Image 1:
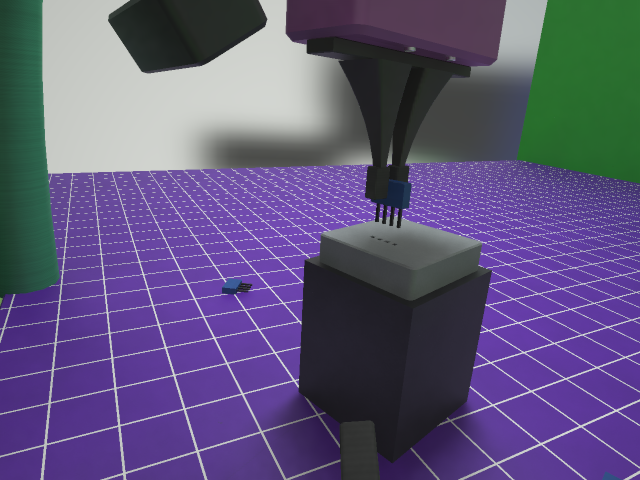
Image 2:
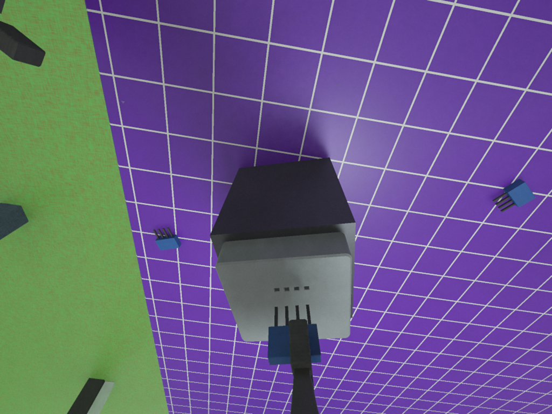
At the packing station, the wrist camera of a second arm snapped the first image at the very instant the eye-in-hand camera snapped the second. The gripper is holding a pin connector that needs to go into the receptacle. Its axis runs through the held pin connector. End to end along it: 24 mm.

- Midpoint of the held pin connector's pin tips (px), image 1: [387, 224]
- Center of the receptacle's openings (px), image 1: [383, 240]
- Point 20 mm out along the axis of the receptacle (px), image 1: [386, 205]
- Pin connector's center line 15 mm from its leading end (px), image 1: [390, 197]
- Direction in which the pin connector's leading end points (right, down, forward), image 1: [-0.06, 0.96, 0.27]
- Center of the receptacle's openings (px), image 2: [291, 289]
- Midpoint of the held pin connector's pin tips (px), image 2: [291, 306]
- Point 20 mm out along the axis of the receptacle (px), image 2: [292, 325]
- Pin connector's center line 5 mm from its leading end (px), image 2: [292, 316]
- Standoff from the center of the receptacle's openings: 9 mm
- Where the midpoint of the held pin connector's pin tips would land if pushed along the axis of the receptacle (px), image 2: [291, 291]
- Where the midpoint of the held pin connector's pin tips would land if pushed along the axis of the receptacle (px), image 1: [385, 239]
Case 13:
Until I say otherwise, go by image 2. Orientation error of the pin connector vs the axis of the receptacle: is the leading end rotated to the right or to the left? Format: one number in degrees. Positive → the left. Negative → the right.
2
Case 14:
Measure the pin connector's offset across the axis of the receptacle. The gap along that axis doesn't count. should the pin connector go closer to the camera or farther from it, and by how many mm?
closer to the camera, 2 mm
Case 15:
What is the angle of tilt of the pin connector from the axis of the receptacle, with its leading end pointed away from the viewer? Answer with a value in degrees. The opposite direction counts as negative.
-2
